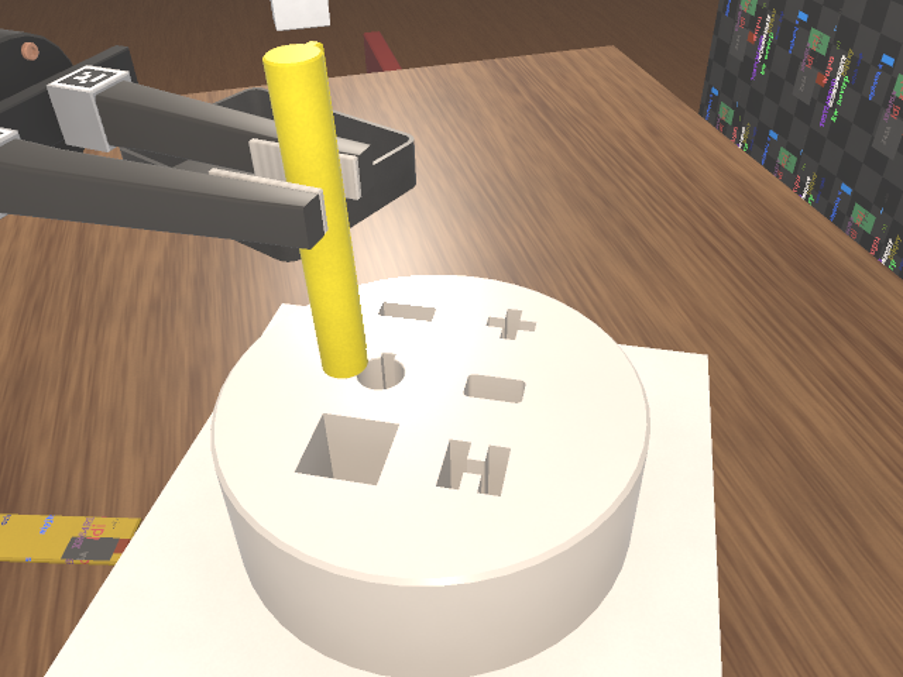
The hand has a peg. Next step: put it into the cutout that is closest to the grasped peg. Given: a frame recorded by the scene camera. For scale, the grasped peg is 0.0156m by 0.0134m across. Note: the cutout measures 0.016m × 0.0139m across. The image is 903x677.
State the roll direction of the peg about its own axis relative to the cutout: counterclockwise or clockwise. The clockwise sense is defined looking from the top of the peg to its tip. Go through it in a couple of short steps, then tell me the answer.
Across its tip, its midline runs from (328, 358) to (362, 370)
Matched to the cutout, that would run from (325, 362) to (365, 366)
So it's rolled about 17° clockwise
So: Clockwise
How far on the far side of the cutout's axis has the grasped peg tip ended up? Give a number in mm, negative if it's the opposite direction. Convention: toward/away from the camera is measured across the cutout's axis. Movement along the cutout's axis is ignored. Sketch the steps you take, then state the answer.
Tip at (345, 364), cutout at (380, 372)
Gap along the axis ≈ 2.0 mm
Pushed straight in, it lands at (346, 370)
Its miss has a component of 7.0 px away from the camera
Scale that way ≈ 2.25 px/mm
Offset = 7.0 / 2.25 = 3.1 mm
So: +3.1
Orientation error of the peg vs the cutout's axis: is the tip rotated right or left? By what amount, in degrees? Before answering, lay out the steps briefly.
Tip at (345, 364)
50 mm back along its center line: (319, 215)
If it were straight, that would be at (325, 215)
The difference has a component of 5.7 px left
At about 3.99 px/mm, that's 5.7 / 3.99 = 1.4 mm
Its top leans asin(1.4 / 50) = 2° that way, so its tip points right
So: Right, 2°
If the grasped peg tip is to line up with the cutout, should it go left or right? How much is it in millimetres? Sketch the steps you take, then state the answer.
Tip at (345, 364), cutout at (380, 372)
Gap along the axis ≈ 2.0 mm
Pushed straight in, it lands at (346, 370)
Its miss has a component of 34.1 px left
Scale that way ≈ 3.44 px/mm
Offset = 34.1 / 3.44 = 9.9 mm
So: Right, 9.9 mm
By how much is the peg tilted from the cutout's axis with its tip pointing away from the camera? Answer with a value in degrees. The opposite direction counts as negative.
-1
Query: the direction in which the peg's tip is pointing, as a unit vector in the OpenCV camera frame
[0.05, 0.79, 0.62]
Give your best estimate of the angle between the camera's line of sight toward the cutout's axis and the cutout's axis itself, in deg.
49°
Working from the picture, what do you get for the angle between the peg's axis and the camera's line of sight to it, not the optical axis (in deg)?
50°
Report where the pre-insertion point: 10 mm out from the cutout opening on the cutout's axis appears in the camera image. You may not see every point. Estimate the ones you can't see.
(378, 346)
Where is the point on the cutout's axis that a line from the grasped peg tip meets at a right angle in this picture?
(380, 367)
